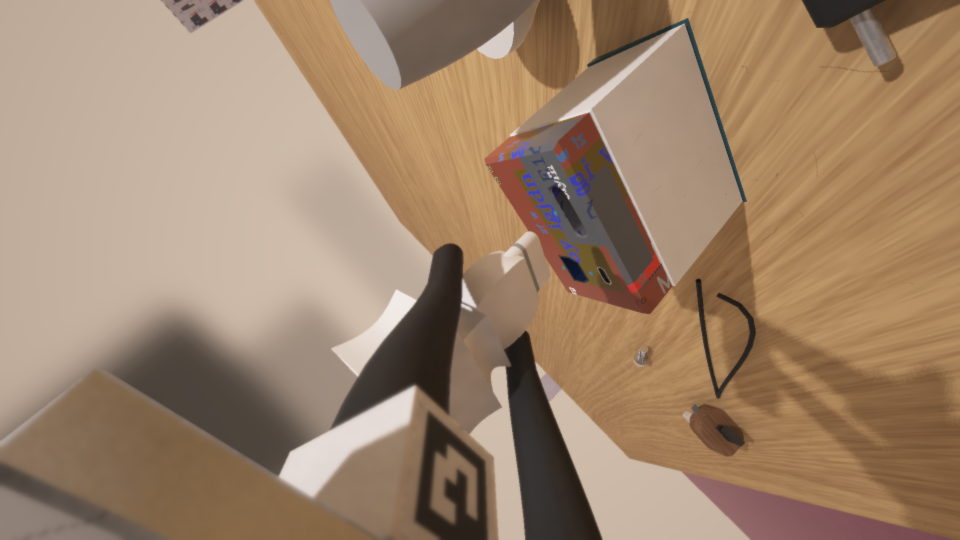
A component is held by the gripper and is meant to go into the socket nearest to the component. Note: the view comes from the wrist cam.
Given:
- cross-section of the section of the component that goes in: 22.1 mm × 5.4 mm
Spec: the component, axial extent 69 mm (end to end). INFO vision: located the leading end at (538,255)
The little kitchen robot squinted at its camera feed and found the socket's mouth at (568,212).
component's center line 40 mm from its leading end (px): (463,337)
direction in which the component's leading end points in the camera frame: [0.64, -0.64, 0.42]
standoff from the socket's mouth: 23.4 mm
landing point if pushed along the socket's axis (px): (580,212)
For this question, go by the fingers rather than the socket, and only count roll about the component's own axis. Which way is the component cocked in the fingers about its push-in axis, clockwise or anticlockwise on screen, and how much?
clockwise, 16°
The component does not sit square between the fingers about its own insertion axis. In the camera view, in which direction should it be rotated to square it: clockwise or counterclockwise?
Counterclockwise
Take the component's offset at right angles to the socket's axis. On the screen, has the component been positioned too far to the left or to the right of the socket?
It has been positioned too far to the right.
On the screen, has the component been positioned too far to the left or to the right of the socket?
It has been positioned too far to the right.
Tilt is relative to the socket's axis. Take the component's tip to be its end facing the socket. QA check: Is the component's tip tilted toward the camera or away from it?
The tip is tilted 9° away from the camera.
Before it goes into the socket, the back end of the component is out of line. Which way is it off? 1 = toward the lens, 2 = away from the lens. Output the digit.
1
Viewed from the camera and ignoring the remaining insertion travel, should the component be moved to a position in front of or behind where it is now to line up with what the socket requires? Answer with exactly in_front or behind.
behind
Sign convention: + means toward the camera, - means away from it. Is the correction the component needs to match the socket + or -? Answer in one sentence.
The correction is -.
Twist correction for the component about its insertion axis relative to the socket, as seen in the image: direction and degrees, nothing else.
counterclockwise 15°
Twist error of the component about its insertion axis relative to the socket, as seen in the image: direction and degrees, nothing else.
clockwise 15°
